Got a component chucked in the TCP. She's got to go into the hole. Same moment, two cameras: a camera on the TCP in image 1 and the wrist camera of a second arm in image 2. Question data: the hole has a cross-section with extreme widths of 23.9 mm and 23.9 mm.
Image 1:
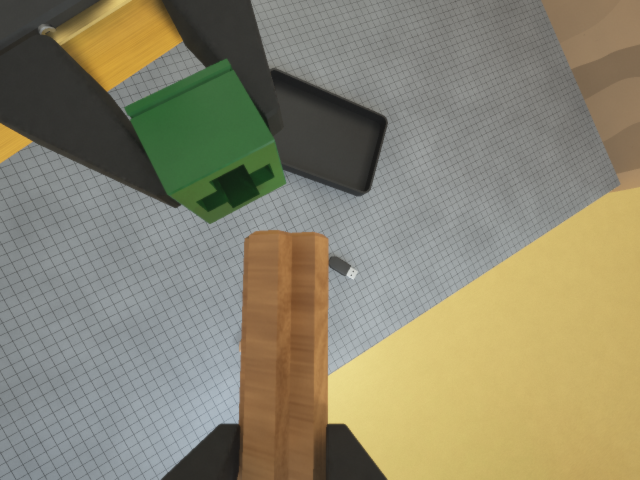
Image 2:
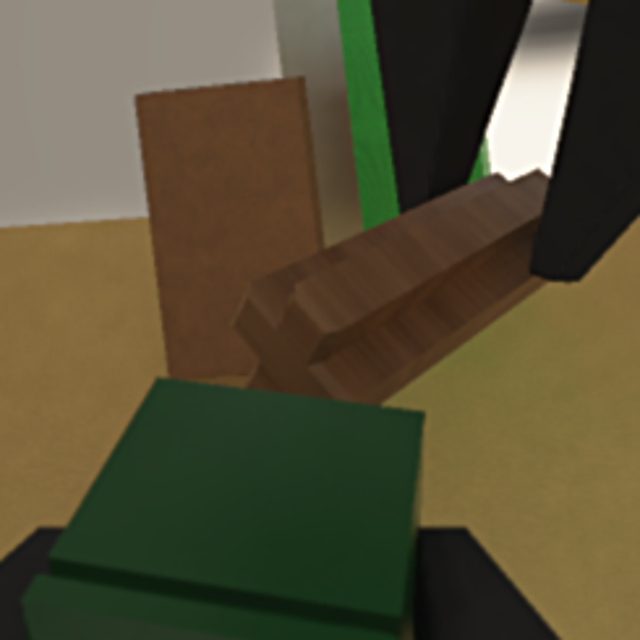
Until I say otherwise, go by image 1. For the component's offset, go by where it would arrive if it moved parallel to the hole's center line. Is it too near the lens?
Yes
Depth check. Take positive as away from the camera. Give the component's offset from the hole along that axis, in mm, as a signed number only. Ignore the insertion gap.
-3
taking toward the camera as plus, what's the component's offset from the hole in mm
+3 mm
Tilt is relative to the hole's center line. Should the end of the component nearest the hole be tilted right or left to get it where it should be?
left
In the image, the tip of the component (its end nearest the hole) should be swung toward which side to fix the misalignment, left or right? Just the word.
left
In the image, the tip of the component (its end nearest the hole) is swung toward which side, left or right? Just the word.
right
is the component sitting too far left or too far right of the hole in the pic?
too far right
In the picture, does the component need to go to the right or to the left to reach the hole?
It needs to go to the left.
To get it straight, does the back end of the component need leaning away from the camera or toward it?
Toward the camera
